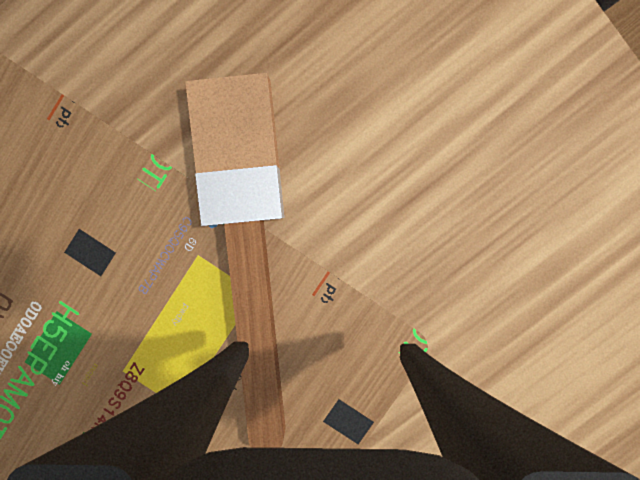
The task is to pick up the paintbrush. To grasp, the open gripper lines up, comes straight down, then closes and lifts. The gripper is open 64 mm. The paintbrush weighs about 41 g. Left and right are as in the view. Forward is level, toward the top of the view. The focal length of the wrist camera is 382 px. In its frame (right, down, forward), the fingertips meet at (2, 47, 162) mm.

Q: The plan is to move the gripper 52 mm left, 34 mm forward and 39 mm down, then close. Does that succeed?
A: Yes

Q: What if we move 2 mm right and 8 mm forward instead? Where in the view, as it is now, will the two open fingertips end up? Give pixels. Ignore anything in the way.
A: (253, 332) and (404, 334)
